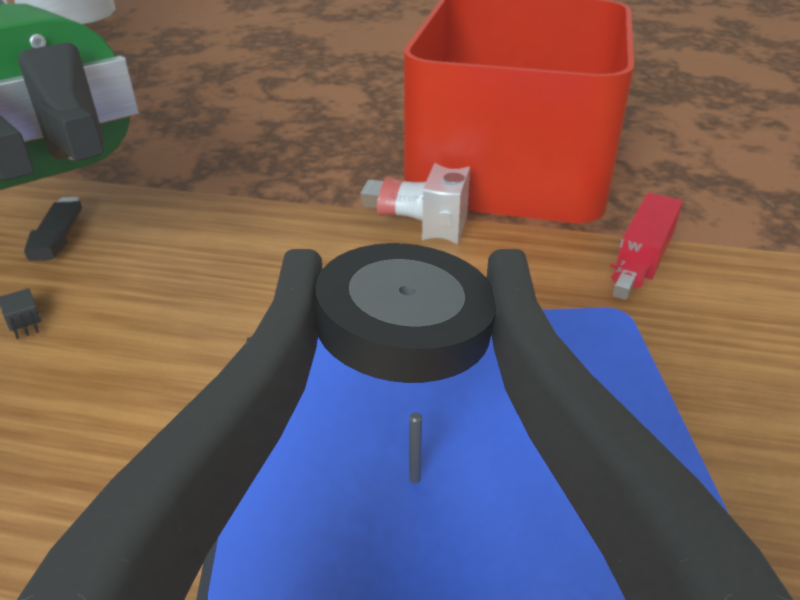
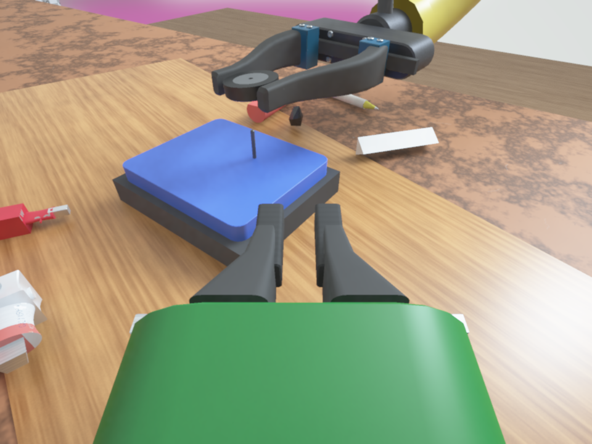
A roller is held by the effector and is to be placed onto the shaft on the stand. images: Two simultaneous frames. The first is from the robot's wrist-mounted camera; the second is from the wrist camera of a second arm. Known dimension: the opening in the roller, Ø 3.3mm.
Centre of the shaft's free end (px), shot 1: (415, 415)
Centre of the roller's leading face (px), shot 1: (402, 326)
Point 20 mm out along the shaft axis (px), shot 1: (416, 350)
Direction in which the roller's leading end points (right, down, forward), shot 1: [-0.10, 0.81, 0.57]
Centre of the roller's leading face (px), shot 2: (253, 92)
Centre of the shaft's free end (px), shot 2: (252, 129)
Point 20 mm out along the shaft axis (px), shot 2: (250, 102)
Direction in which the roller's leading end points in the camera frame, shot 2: [0.08, 0.77, 0.63]
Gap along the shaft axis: 27.4 mm
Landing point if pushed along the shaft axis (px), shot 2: (255, 130)
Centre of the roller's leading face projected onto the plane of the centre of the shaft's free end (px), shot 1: (403, 417)
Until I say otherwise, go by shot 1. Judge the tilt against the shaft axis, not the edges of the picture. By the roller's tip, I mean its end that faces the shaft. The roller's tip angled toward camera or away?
toward
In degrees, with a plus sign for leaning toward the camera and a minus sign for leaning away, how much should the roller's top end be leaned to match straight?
+2°
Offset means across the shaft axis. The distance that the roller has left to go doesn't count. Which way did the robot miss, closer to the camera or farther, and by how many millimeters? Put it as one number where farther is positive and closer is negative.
-0.7 mm
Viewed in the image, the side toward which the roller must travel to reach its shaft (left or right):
Right
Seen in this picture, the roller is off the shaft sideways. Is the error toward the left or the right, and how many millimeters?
Toward the left, 2.9 mm
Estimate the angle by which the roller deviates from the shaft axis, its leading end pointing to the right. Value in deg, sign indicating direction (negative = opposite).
-6
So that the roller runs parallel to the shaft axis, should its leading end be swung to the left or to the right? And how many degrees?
Right, 6°
